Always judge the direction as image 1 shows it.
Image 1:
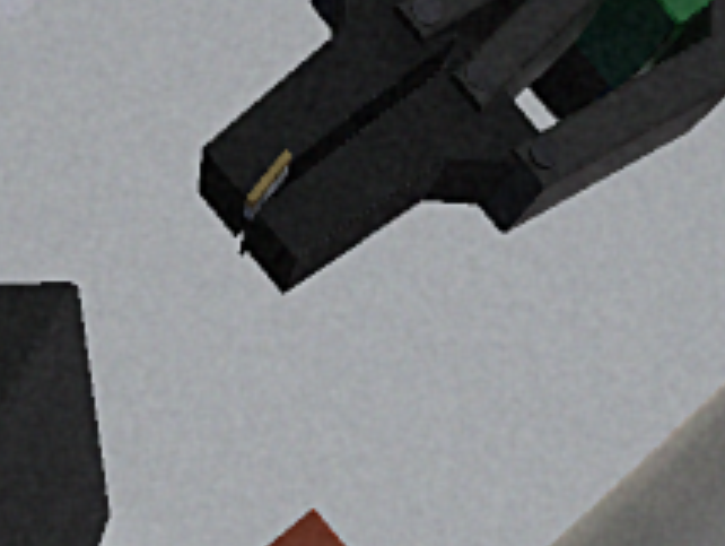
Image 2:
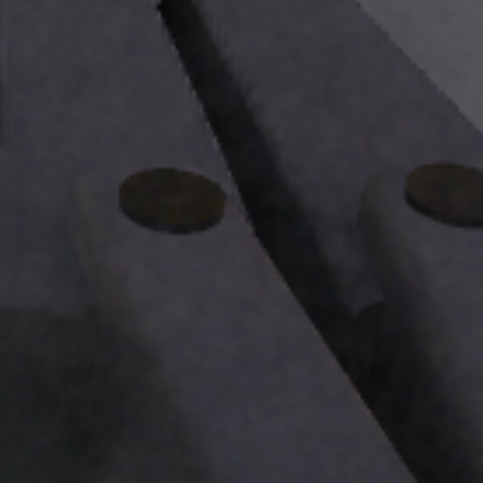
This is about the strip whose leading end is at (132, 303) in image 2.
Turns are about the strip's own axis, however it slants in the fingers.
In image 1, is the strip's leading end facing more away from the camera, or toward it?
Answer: Toward
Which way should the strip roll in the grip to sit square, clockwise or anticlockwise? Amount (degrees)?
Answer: 13 degrees clockwise
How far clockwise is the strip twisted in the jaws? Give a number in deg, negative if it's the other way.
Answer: -13
